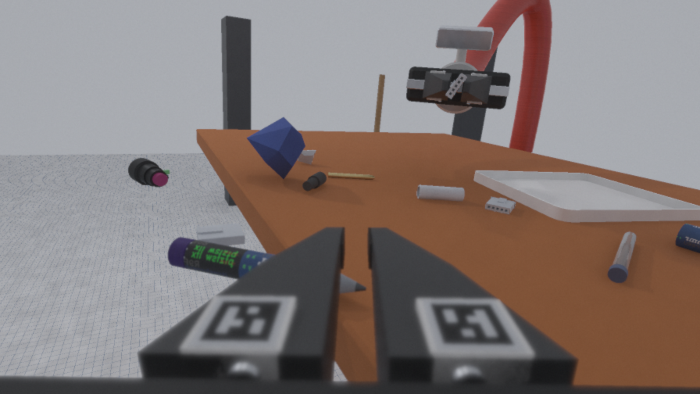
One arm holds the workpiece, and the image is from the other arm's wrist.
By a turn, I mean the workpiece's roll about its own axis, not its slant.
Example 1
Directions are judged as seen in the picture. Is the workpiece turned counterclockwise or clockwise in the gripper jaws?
clockwise

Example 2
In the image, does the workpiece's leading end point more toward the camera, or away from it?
toward

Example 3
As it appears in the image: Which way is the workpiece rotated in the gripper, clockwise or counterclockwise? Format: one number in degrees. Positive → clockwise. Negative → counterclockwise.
+29

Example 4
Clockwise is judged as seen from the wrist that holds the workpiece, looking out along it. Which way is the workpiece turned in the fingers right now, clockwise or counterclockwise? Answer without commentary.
counterclockwise
